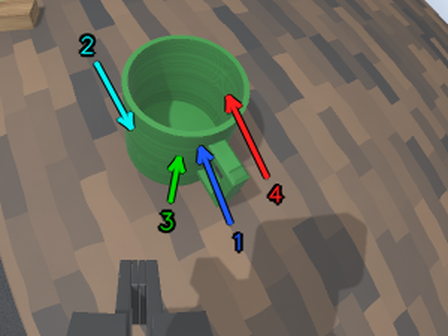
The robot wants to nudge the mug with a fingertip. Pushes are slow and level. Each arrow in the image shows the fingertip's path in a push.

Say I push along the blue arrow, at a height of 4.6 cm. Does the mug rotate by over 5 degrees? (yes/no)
no

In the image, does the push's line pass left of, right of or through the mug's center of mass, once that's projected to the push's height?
Through it

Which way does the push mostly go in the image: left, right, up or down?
up

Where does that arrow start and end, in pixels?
From (230, 222) to (200, 148)
